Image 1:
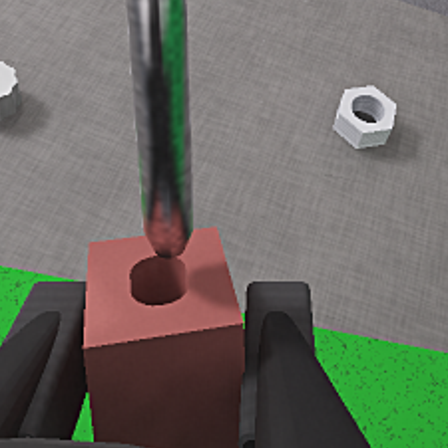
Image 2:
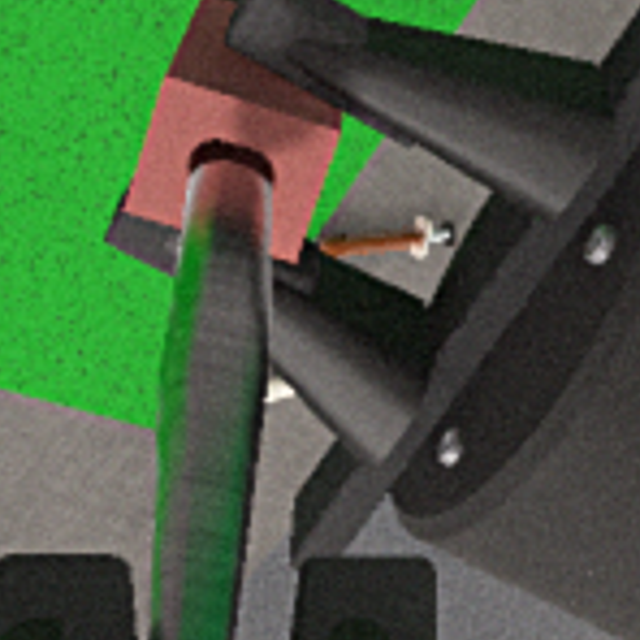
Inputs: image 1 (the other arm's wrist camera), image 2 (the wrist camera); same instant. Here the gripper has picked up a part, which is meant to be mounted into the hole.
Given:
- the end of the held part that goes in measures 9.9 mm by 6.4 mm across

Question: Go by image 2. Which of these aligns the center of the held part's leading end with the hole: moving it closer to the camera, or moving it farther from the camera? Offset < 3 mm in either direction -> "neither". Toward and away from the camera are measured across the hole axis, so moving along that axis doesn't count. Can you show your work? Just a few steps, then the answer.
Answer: Image 2: leading end at (231, 177), hole at (231, 172)
Image 1: leading end at (169, 244), hole at (159, 279)
Let g be the gap along the axis, d the offset away from image 2's camera, and s the offset to the right in image 2
s ≈ 0.2 mm
In image 2 it looks 0.7 mm out along the axis: 0.4 g + 0.91 d = 0.7
In image 1 it looks 4.2 mm out along the axis: 0.81 g - 0.04 d - 0.58 s = 4.2
Solving: g = 5.3 mm, d = -1.5 mm
Final answer: neither

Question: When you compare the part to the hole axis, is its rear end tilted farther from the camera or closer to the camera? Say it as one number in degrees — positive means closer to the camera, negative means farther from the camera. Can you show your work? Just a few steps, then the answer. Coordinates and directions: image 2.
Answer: If it were straight, the part would be seen about 24° from end-on
It's seen about 24° from end-on
Its rear end leans 24 - 24 = 0°
Final answer: 0

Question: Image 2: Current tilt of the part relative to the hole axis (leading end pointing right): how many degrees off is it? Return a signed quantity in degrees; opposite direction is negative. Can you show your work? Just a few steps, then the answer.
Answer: Leading end at (231, 177)
50 mm back along its center line: (210, 415)
If it were straight, that would be at (167, 404)
The difference has a component of 44.5 px right
At about 11.62 px/mm, that's 44.5 / 11.62 = 3.8 mm
Its rear end leans asin(3.8 / 50) = 4° that way, so its leading end points left
Final answer: -4
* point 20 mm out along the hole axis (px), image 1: (149, 141)
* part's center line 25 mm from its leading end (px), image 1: (159, 67)
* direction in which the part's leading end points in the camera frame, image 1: [-0.01, 0.92, 0.39]
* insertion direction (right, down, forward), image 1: [0.00, 0.95, 0.32]
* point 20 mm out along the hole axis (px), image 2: (211, 243)
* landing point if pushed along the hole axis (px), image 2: (236, 160)
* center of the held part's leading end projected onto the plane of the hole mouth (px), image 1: (171, 277)
